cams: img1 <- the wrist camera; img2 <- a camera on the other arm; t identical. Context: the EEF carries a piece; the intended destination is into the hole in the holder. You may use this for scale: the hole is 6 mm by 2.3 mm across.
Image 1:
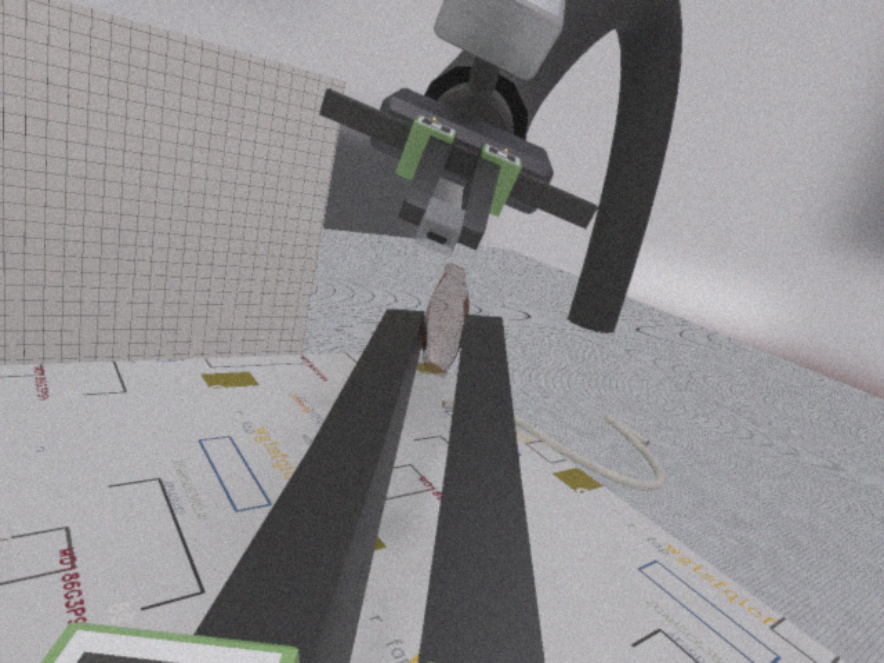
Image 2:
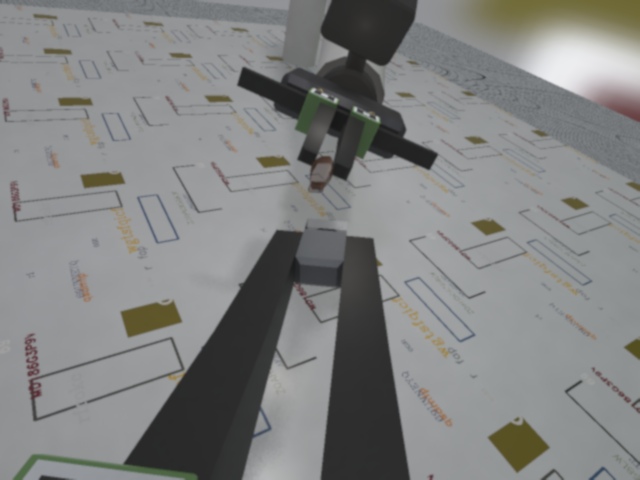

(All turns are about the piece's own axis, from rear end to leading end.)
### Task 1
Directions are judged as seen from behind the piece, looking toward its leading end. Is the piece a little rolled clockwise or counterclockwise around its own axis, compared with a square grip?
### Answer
Clockwise
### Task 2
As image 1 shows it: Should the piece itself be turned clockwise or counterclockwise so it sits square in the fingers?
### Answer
Counterclockwise
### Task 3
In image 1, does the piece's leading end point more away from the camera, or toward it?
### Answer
Away
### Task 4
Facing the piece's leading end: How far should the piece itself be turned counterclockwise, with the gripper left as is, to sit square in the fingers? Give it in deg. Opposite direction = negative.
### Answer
-21.1
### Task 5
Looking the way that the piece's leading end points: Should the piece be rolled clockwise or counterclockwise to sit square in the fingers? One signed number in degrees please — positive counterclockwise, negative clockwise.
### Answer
21.1
